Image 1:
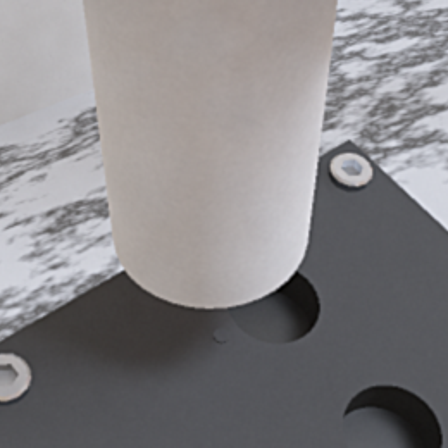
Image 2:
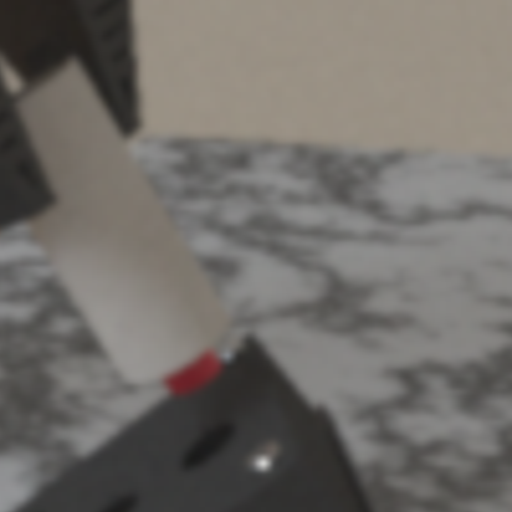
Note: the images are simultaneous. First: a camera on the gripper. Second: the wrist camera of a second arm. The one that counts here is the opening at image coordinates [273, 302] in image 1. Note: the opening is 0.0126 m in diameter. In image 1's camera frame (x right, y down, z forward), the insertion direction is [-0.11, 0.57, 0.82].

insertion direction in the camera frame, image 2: [0.63, 0.73, 0.26]
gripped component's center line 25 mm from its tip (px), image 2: (127, 267)
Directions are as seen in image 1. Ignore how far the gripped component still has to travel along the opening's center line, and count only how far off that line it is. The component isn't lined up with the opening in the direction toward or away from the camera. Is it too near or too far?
Too near
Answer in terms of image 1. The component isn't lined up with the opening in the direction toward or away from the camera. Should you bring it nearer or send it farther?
Farther
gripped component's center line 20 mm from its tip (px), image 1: (210, 147)
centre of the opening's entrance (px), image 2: (207, 446)
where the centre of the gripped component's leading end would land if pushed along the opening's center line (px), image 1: (202, 304)
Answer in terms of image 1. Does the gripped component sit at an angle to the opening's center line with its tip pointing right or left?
right
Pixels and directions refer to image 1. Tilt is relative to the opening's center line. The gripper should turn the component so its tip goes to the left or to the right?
So the tip goes to the left.
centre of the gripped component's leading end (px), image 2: (195, 378)
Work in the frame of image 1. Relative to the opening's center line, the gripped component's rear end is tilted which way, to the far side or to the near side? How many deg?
3° to the far side
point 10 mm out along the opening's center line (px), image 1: (287, 259)
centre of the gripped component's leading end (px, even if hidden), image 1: (210, 265)
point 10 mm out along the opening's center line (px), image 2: (174, 406)
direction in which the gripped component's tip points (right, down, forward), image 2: [0.53, 0.81, 0.26]
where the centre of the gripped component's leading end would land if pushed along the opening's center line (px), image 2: (225, 414)
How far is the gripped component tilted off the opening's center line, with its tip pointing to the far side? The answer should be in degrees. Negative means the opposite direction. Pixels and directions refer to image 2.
-1
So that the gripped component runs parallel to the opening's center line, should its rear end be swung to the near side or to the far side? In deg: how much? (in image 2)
1° to the near side
